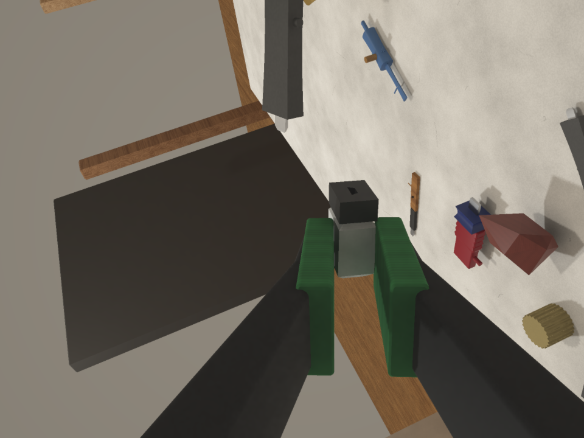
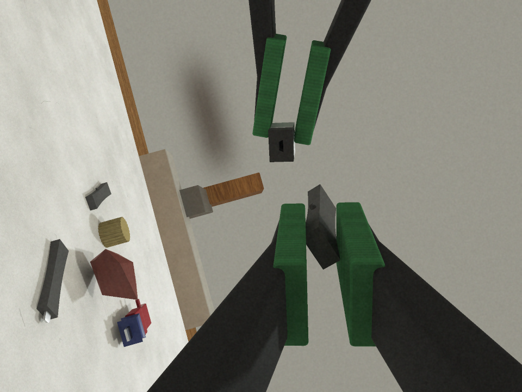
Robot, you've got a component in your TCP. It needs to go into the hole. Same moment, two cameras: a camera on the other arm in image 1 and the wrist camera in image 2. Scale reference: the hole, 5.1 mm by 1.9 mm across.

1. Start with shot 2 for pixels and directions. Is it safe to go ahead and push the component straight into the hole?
Not yet. Swing the component's rear end 2° to the right, pivoting on its tip. Twist it 32° clockwise, as seen from its rear end. Shift the component 17.1 mm to the left and 17.4 mm toward the top of the picture. Then guide it straight in.
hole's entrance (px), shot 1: (352, 190)
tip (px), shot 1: (282, 131)
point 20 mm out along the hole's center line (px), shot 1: (355, 115)
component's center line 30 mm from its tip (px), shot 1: (283, 16)
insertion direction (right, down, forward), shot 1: [0.02, 0.89, 0.45]
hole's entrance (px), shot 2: (280, 146)
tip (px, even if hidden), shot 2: (321, 196)
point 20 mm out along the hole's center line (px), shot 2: (277, 156)
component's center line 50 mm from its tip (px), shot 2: (320, 243)
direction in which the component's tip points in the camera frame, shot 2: [0.14, -0.27, 0.95]
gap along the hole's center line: 11.8 mm
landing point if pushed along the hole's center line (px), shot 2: (321, 188)
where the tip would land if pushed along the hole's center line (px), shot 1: (283, 170)
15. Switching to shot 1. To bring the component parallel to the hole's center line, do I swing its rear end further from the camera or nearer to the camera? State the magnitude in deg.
further, 1°
